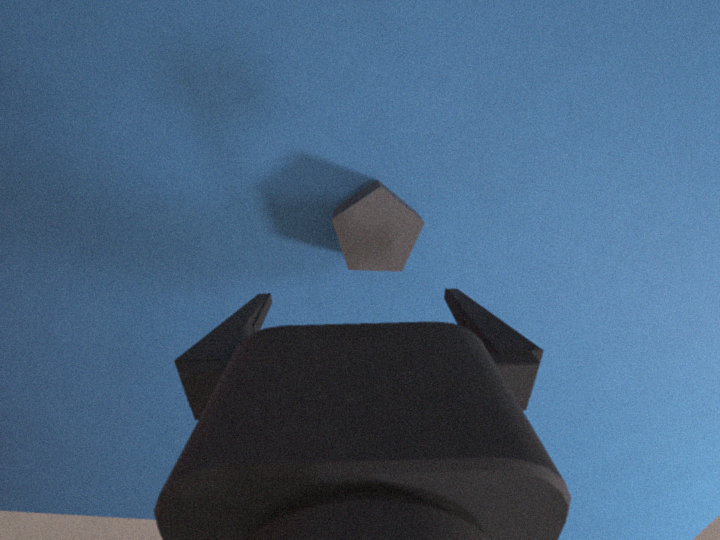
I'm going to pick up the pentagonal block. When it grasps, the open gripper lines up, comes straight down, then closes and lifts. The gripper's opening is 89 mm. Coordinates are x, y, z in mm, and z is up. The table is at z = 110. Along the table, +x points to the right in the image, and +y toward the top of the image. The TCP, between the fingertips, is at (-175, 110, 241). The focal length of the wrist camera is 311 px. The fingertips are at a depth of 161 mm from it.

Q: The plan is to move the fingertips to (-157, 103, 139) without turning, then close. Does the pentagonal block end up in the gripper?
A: Yes
